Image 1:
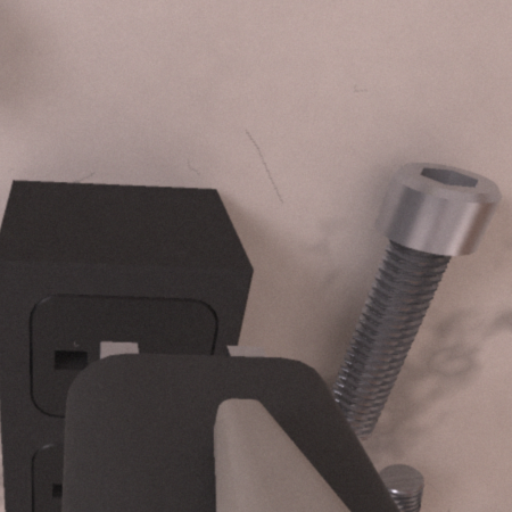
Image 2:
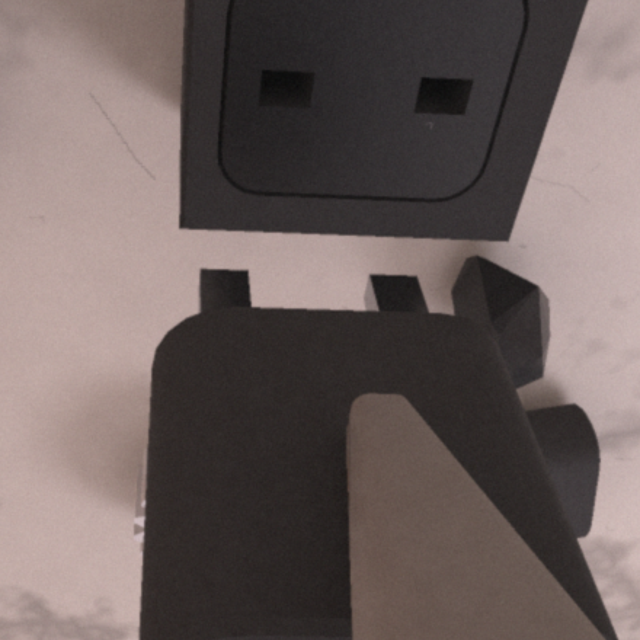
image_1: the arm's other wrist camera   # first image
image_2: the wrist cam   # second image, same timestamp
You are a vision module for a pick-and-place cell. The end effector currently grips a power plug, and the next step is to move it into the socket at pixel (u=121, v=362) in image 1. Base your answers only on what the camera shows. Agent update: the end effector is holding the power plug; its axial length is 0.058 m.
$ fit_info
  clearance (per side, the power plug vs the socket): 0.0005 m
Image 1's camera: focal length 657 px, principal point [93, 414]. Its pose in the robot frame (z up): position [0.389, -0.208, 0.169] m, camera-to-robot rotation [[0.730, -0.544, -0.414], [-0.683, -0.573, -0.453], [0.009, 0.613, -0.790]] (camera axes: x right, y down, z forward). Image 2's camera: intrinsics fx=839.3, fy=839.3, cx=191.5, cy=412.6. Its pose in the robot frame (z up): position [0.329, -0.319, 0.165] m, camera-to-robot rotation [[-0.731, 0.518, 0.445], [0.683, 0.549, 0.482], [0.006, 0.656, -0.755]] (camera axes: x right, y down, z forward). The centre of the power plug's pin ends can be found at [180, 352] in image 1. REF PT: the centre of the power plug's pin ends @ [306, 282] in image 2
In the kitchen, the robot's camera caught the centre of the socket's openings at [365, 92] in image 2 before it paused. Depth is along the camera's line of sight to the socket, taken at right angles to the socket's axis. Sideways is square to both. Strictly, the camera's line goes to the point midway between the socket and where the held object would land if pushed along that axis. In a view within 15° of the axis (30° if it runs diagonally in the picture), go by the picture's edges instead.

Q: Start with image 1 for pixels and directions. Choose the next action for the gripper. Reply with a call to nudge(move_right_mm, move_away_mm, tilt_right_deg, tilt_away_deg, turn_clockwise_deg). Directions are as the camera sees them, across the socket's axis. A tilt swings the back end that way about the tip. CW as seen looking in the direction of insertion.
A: nudge(-11.7, 14.9, -1, 3, 0)
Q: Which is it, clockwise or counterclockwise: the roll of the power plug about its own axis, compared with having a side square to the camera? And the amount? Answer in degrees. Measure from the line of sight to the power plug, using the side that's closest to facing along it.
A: Clockwise, 19°
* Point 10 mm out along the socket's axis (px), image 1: [123, 388]
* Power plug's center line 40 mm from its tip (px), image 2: [347, 523]
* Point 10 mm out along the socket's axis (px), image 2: [377, 121]
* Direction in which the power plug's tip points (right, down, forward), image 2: [0.00, -0.70, 0.71]
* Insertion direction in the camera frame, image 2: [-0.01, -0.66, 0.75]
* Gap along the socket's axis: 22.4 mm
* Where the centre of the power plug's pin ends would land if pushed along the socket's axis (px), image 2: [290, 203]
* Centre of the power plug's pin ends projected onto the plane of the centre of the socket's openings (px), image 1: [167, 293]
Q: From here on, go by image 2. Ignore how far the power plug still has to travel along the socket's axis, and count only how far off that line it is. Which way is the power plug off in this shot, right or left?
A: It's off to the left.
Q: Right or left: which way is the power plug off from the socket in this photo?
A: It's off to the left.
